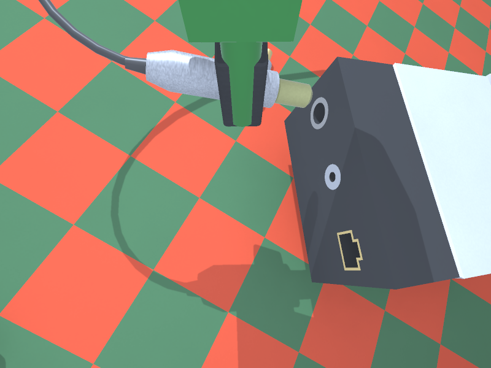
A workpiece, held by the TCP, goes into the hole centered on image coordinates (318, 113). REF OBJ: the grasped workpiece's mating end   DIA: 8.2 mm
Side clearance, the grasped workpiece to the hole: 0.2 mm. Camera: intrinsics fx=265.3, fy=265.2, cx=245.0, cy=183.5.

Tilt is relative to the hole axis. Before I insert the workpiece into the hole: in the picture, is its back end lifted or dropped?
Lifted

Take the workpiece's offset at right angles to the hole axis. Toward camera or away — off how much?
10.0 mm toward the camera.

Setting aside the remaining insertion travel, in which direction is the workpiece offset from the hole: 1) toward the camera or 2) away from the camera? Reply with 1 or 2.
1

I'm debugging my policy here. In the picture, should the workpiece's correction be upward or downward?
Downward

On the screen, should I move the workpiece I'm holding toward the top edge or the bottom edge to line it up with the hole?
bottom

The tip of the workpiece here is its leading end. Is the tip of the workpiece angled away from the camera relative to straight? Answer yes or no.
no
